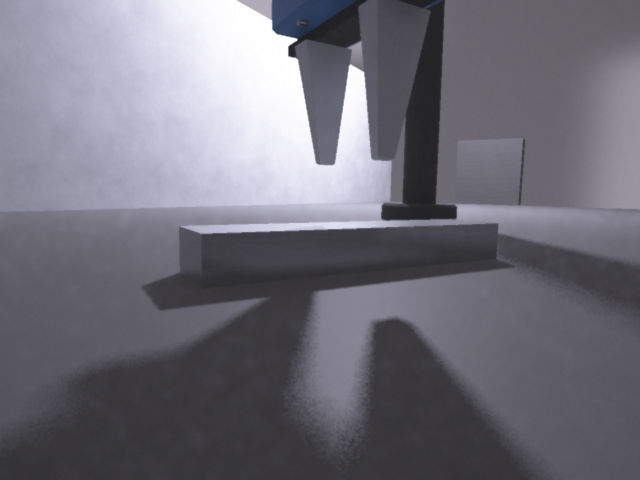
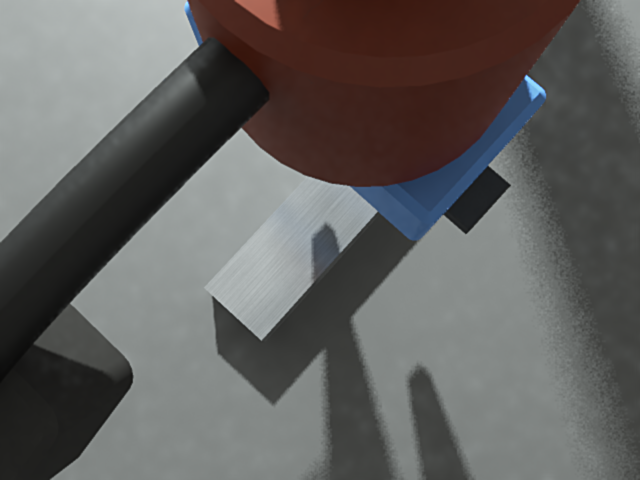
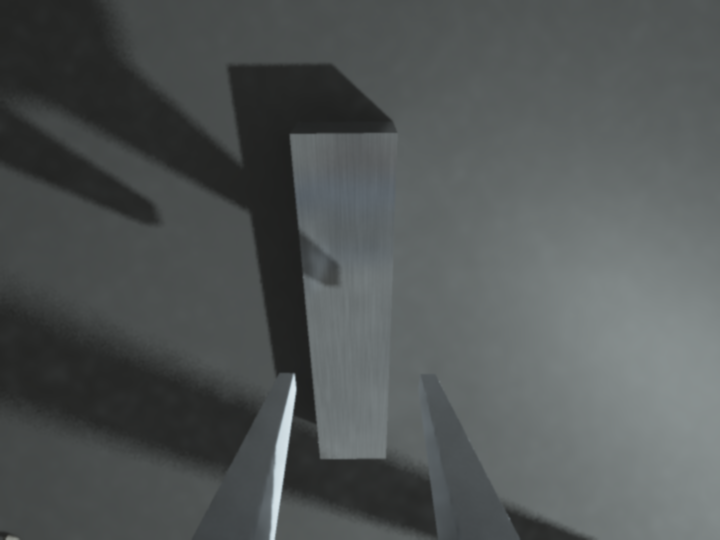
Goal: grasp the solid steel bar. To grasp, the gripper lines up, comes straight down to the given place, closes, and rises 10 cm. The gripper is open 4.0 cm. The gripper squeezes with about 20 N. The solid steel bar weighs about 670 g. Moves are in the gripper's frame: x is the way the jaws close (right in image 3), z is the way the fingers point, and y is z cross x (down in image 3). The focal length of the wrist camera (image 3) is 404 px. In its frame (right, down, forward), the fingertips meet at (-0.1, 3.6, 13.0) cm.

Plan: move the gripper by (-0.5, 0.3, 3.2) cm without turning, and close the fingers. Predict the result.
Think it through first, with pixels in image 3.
Open fingertips: (295, 326) and (396, 327)
Their height above the table: 1.3 cm
Way in: clear.
The fingers overlap it by 0.5 cm from their tips.
Width at the pads: 3.0 cm
Once gripped, the pads press on it head-on.
Weight: about 670 g
Center of mass: (349, 321), 0.1 cm horizontally from the middle of where it's gripped
The pads can hold that.
Answer: It's held firmly, and lifts cleanly.

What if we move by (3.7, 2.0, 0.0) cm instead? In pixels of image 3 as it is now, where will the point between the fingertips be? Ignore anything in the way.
(463, 422)

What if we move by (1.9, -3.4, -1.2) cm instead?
(433, 319)
